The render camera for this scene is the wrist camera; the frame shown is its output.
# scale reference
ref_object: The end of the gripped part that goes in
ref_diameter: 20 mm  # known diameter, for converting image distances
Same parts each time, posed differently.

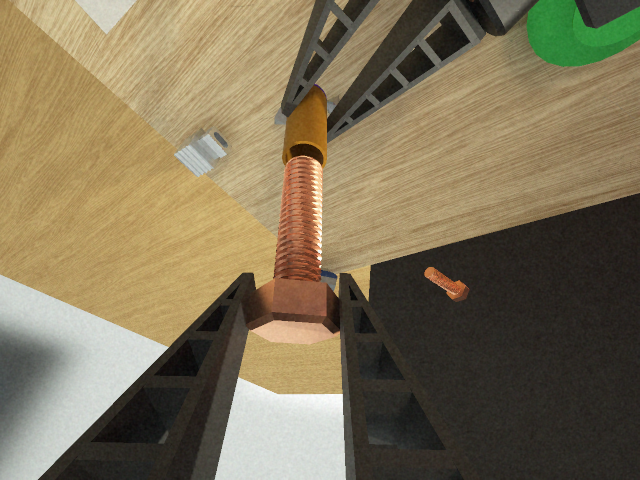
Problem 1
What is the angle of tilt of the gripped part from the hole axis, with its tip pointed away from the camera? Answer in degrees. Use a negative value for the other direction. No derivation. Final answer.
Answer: 0
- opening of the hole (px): (304, 159)

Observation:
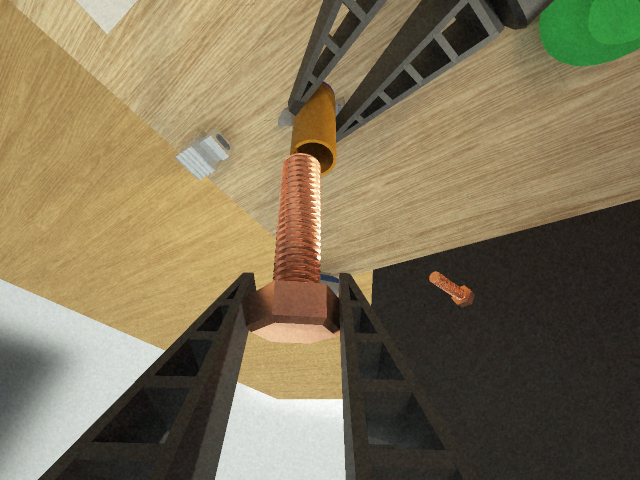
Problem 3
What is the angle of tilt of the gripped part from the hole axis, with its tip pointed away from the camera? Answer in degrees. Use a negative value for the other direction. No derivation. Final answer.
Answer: -3
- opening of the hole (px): (313, 159)
